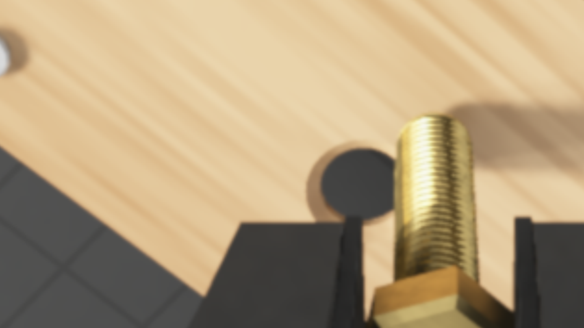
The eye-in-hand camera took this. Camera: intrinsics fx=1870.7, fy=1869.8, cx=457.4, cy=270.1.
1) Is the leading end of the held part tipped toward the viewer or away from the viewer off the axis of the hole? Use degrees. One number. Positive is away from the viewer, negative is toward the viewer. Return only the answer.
-1
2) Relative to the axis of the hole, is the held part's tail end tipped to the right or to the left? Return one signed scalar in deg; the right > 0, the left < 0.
-2
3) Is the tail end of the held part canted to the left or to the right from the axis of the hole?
left
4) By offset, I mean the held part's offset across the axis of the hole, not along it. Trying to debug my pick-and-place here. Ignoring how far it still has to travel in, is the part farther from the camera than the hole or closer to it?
Closer
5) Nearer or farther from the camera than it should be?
nearer
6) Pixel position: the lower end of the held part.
(434, 145)
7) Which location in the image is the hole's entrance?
(364, 192)
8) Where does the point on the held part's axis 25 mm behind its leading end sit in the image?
(437, 314)
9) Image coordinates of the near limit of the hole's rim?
(361, 152)
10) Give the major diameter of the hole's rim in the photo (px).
89 px
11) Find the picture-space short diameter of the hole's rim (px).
79 px
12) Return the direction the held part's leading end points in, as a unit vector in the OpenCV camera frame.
[-0.02, -0.50, 0.86]
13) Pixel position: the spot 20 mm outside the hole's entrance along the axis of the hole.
(365, 320)
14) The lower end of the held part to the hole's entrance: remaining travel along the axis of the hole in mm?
1.8 mm
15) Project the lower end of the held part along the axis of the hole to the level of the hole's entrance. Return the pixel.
(433, 135)
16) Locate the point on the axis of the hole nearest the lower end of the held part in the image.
(364, 202)
